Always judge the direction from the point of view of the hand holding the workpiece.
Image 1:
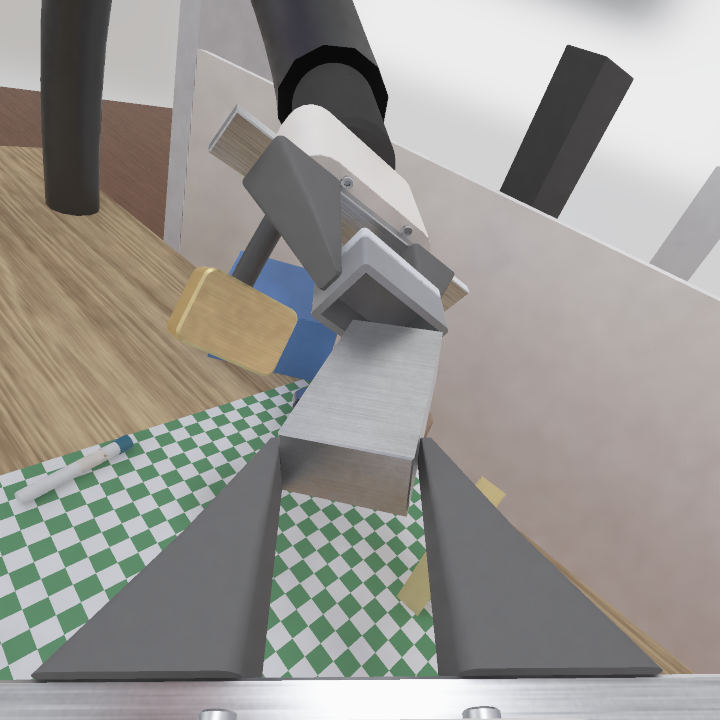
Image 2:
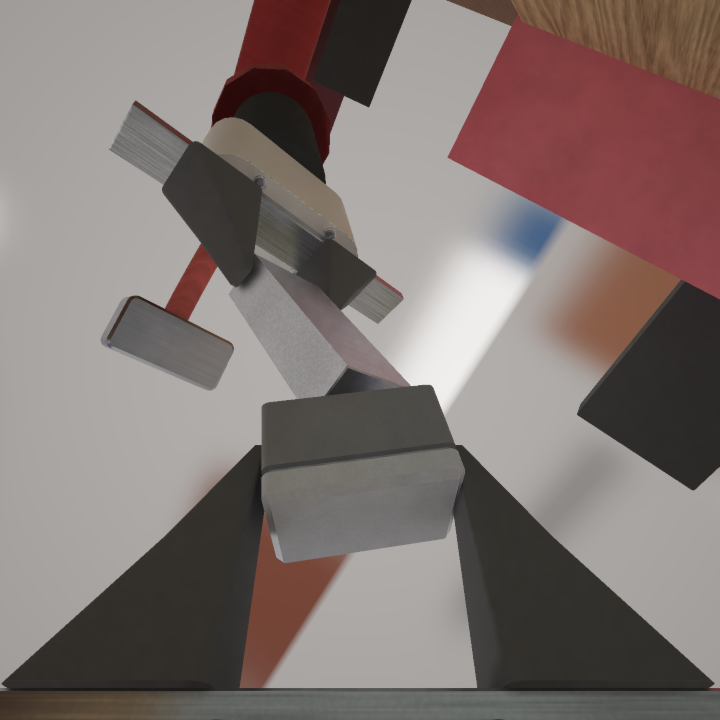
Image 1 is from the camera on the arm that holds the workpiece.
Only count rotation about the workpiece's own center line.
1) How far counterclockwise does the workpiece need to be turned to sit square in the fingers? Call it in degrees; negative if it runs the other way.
+2
